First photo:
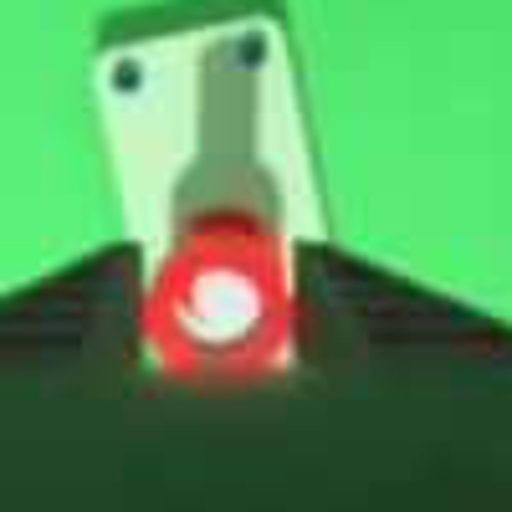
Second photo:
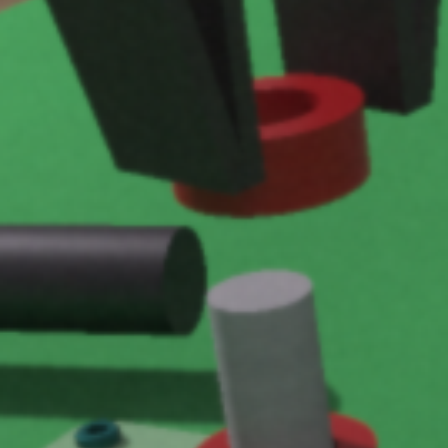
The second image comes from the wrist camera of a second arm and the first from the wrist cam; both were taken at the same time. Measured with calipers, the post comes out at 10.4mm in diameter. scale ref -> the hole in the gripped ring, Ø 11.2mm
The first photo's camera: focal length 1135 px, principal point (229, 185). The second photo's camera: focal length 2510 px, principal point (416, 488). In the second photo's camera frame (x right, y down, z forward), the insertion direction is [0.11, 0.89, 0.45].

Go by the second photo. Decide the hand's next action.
Move the gripped ring 2.8 mm left. Then push it straight on.
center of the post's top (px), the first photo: (229, 296)
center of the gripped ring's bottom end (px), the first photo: (217, 300)
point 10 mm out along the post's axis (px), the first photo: (230, 314)
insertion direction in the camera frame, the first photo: [-0.02, -0.14, 0.99]
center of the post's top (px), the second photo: (259, 290)
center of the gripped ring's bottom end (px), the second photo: (272, 182)
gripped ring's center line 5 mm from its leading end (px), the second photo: (265, 133)
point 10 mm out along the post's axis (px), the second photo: (245, 195)
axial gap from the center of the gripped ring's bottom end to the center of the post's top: 11.0 mm
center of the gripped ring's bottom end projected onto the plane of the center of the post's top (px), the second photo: (287, 288)
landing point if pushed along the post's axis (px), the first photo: (216, 282)
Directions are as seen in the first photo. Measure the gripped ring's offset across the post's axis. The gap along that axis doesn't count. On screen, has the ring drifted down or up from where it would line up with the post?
Up
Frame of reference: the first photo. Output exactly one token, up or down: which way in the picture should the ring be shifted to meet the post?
down
